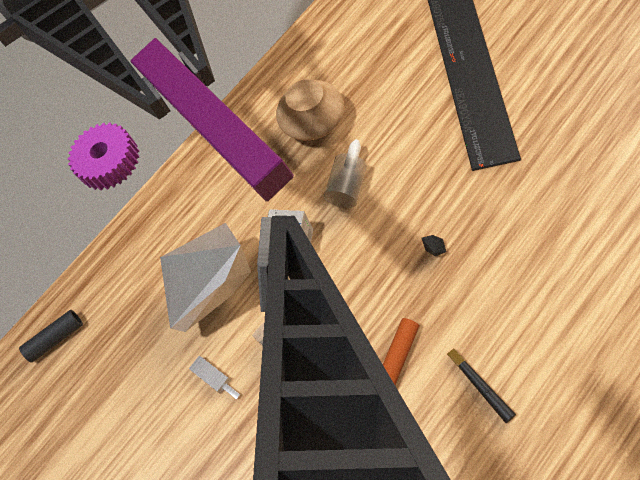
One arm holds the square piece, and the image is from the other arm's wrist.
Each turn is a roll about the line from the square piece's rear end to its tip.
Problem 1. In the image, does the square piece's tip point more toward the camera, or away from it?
Toward
